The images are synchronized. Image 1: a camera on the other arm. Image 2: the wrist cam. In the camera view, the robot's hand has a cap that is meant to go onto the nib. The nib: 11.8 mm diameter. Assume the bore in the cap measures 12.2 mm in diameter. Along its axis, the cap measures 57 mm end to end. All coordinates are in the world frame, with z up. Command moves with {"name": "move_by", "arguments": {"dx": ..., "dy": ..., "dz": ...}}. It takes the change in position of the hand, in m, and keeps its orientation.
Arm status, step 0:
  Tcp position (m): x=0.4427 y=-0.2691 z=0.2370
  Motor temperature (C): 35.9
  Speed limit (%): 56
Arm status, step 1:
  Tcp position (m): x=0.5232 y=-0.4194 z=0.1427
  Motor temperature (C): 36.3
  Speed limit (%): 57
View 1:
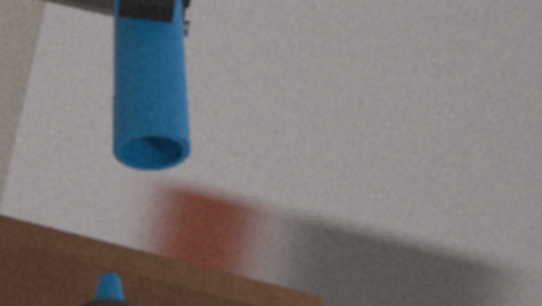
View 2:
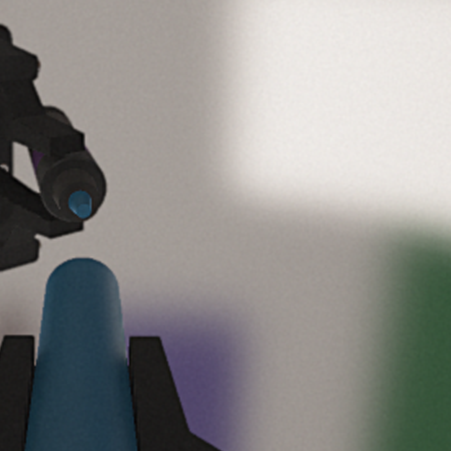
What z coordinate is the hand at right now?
0.1427 m

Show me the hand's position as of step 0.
x=0.4427 y=-0.2691 z=0.2370

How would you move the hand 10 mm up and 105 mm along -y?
{"name": "move_by", "arguments": {"dx": 0.0000, "dy": -0.1050, "dz": 0.0100}}
